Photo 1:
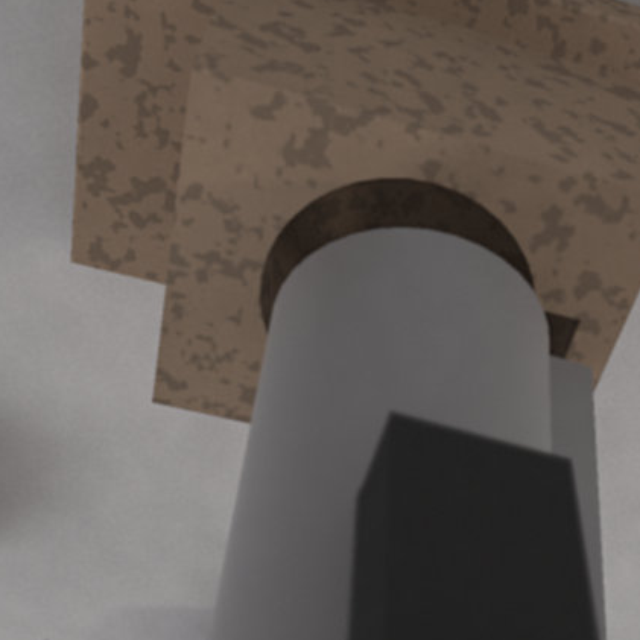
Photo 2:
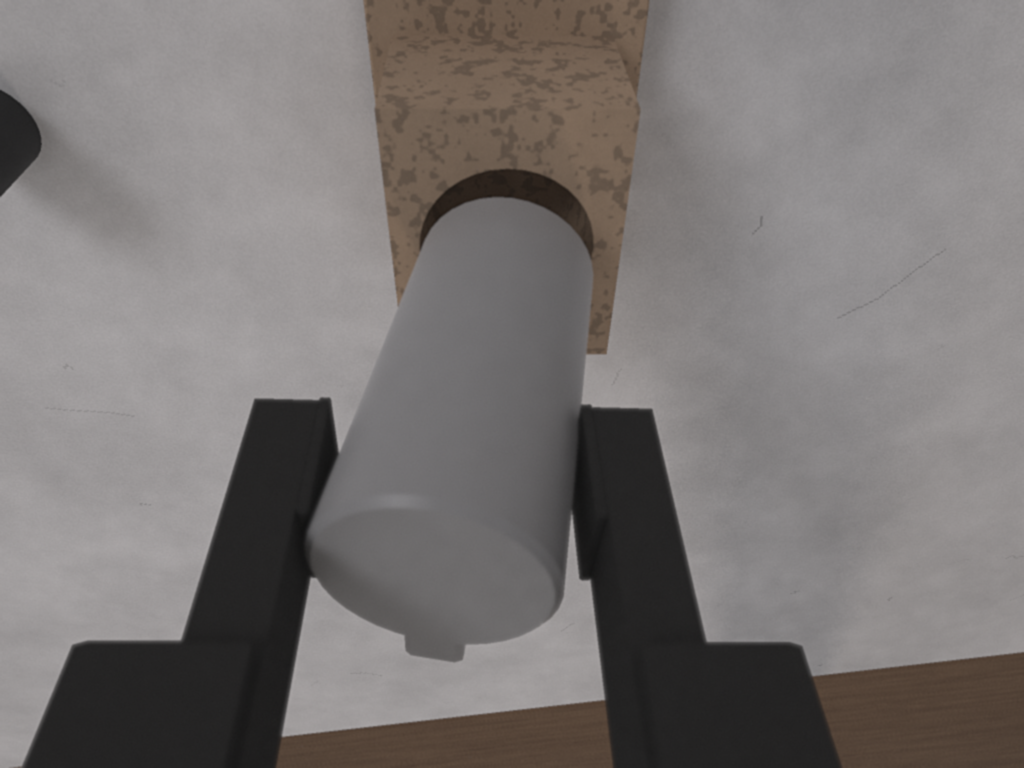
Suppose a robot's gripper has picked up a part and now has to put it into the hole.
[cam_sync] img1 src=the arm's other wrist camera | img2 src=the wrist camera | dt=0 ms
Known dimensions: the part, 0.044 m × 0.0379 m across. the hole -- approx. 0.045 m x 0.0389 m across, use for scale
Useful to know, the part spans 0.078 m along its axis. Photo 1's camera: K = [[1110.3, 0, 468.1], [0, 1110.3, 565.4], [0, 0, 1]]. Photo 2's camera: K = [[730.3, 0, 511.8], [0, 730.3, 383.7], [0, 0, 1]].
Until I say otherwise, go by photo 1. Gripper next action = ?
Swing the part's tail end 9.4 degrees to the near side, pivoting on its tip. Turn it 3.3 degrees counterclockwise, as seen from its tail end. Move the part 1.9 mm left and 0.6 mm to the near side. Then guide it straight in.
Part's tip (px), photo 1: (411, 337)
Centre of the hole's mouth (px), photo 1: (398, 309)
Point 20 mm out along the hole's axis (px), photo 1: (394, 392)
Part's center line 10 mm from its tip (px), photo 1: (406, 389)
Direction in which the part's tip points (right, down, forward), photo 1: [0.03, -0.81, 0.59]
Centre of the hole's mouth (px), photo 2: (506, 249)
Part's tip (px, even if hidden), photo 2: (506, 272)
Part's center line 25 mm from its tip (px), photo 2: (488, 346)
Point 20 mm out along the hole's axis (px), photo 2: (509, 303)
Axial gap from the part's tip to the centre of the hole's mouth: 6.2 mm
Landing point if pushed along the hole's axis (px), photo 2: (506, 256)
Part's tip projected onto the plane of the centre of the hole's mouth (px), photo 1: (411, 313)
